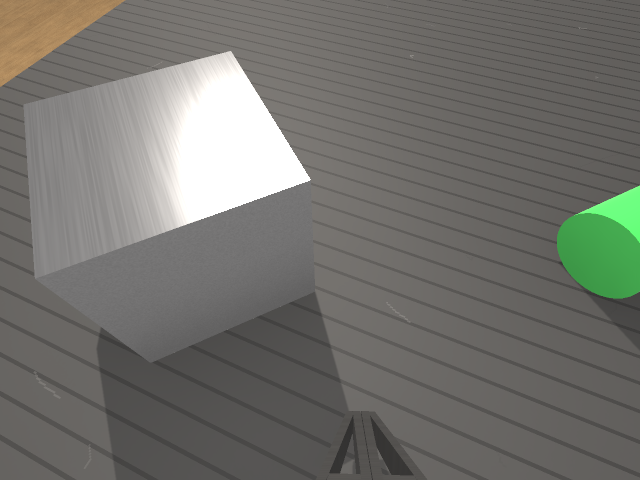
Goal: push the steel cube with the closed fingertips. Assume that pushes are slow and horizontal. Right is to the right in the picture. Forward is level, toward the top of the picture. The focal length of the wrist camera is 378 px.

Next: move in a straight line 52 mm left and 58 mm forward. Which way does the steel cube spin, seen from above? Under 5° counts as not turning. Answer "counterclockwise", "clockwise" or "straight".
straight
